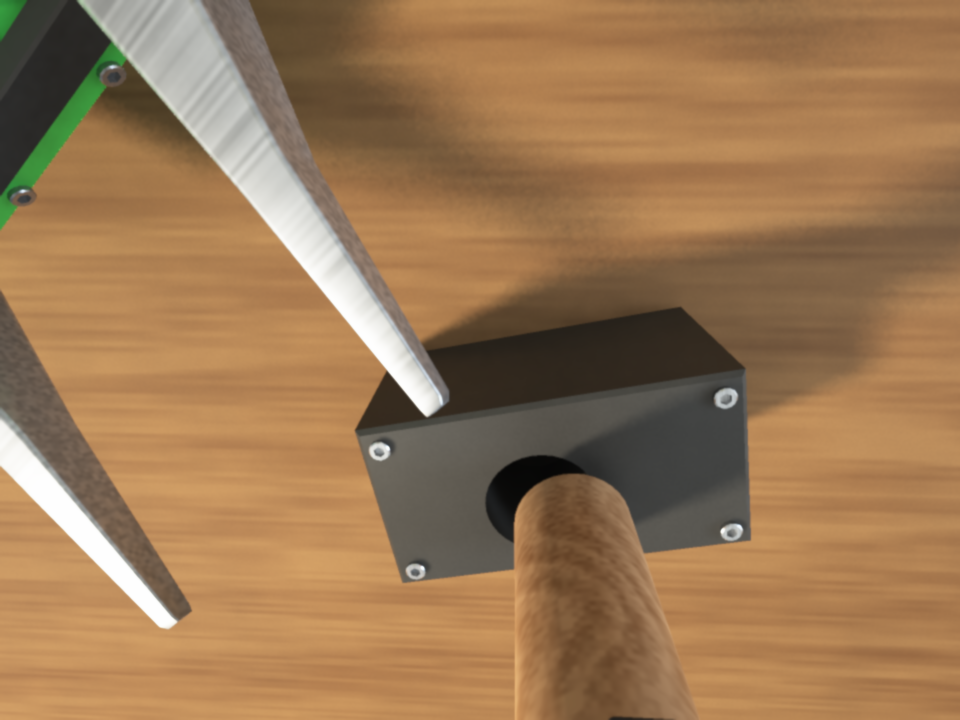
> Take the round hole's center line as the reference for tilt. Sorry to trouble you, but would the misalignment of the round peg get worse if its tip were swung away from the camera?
Yes
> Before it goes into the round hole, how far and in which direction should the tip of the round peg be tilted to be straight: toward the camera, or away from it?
3° toward the camera
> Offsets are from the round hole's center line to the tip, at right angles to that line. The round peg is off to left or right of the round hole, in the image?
Right
